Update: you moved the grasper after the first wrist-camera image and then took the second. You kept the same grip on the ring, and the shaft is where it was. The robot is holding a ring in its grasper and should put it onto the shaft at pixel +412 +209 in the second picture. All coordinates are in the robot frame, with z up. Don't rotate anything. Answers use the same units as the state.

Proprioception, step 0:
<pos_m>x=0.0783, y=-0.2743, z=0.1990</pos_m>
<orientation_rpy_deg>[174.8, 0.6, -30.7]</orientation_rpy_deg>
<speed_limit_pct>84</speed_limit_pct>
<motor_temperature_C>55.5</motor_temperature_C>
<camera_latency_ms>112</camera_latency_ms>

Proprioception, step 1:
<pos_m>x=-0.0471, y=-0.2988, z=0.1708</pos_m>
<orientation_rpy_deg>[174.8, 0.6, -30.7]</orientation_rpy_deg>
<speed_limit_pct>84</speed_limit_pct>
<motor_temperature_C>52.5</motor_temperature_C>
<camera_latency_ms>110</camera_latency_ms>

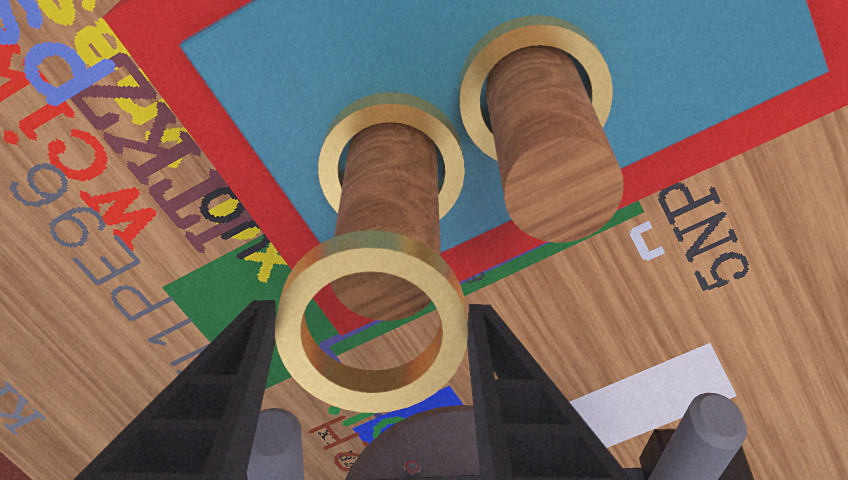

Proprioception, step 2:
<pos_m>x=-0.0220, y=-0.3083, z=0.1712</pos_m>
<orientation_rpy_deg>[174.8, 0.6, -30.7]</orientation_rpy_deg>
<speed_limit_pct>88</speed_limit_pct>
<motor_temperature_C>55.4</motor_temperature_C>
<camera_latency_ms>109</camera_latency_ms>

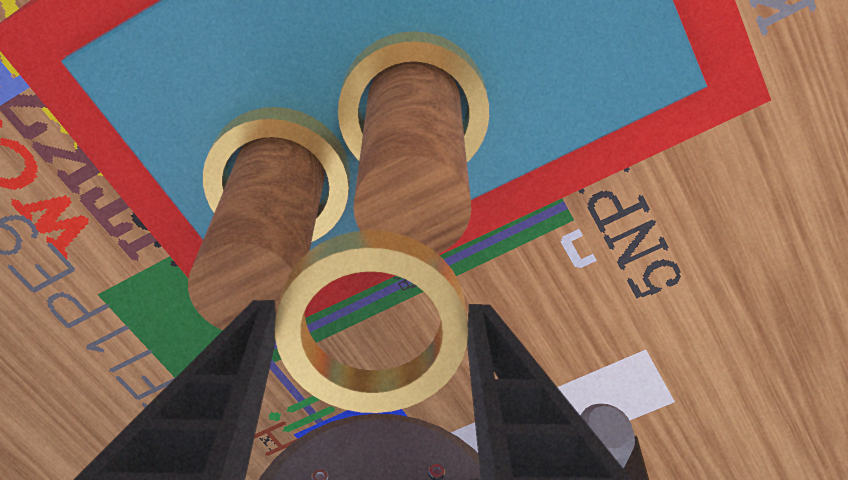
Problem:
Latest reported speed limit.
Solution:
88%
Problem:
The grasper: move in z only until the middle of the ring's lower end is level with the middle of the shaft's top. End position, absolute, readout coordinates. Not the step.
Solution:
x=-0.0220, y=-0.3083, z=0.1628
